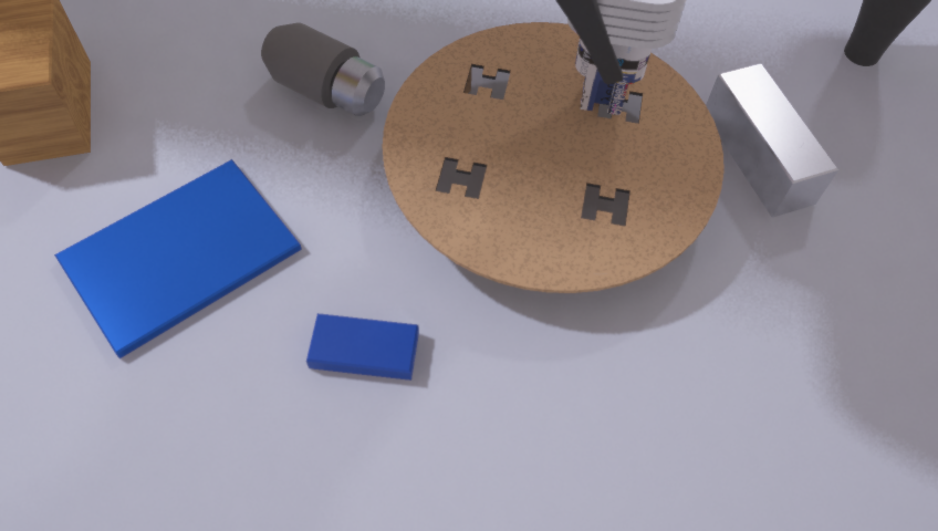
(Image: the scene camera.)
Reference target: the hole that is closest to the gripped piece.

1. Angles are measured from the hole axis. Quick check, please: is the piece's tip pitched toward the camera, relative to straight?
Yes
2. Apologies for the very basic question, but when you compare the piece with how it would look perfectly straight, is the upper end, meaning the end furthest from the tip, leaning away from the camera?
Yes
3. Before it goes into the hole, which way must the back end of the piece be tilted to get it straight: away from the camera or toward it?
The back end must be tilted 2° toward the camera.
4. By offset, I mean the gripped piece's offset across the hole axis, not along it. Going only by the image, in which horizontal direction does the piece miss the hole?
Leftward
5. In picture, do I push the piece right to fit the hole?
Yes
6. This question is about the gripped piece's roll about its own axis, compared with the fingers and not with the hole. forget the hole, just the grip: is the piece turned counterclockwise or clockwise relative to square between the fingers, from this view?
clockwise
